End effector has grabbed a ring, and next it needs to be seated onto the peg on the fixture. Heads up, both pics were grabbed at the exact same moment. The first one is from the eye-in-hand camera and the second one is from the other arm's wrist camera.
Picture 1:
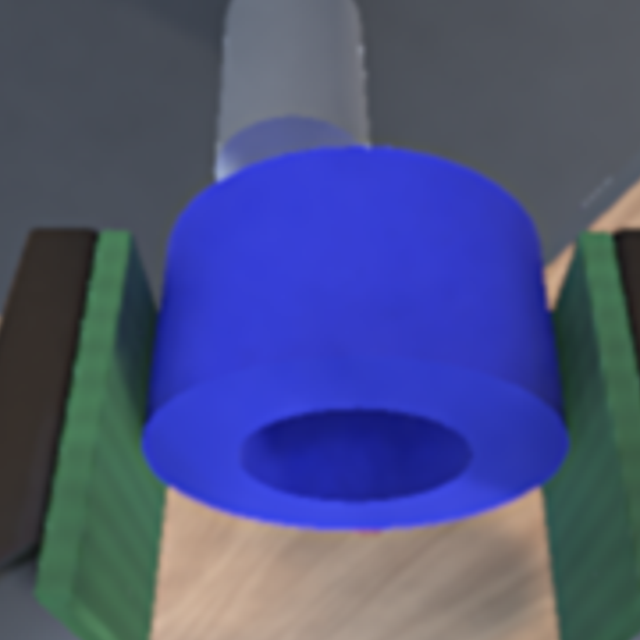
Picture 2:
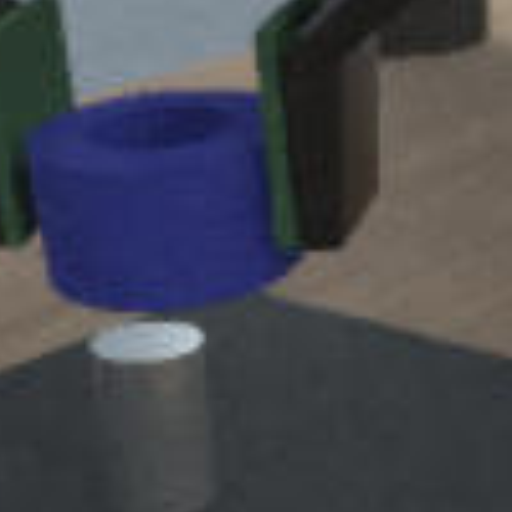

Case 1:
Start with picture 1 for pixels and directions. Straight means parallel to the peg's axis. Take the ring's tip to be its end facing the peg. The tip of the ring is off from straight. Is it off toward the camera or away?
toward

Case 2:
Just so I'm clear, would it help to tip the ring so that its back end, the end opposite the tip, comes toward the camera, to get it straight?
Yes

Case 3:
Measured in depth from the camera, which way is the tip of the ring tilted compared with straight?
Toward the camera

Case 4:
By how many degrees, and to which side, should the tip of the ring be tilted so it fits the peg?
2° to the left

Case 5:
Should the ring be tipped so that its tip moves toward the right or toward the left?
Its tip should move toward the left.

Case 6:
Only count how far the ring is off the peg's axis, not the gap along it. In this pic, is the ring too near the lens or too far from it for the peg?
Too far

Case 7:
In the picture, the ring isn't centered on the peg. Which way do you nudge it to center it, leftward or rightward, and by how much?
Leftward, 5.4 mm

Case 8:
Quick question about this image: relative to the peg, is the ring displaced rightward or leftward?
It's displaced rightward.

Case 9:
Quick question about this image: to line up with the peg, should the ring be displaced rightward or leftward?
It should be displaced leftward.
